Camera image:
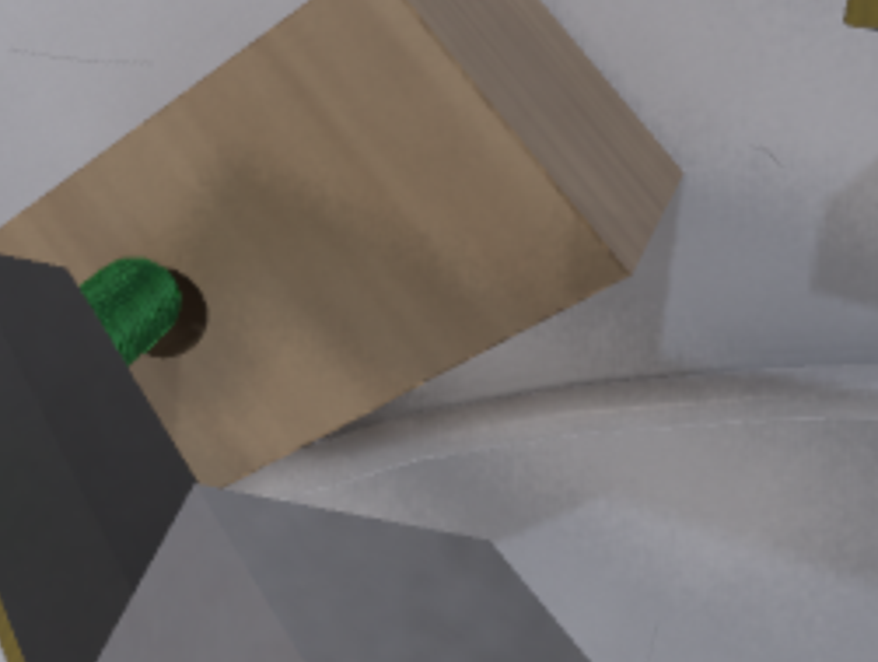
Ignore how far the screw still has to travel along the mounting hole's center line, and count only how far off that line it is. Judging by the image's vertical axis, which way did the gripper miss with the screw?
Up

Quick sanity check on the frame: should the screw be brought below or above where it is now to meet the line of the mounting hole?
Below

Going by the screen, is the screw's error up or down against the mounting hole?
The error is up on the screen.

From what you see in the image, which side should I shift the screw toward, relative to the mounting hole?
The right

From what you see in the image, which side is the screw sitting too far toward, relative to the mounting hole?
The left
